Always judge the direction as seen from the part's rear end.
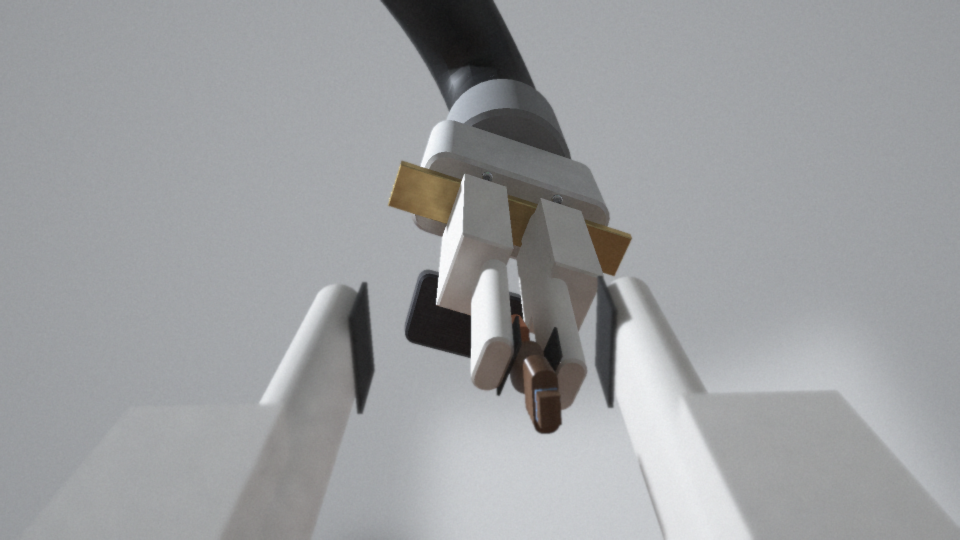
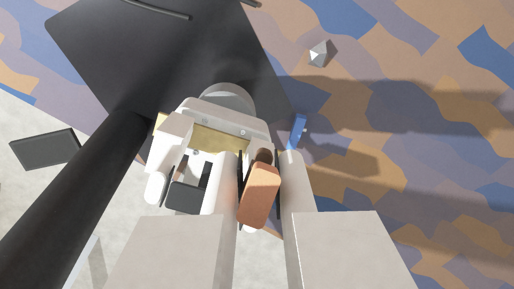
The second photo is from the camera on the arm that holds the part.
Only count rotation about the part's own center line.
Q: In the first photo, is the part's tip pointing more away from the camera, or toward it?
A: Toward

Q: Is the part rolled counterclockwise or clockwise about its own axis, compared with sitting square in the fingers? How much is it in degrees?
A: 22 degrees clockwise
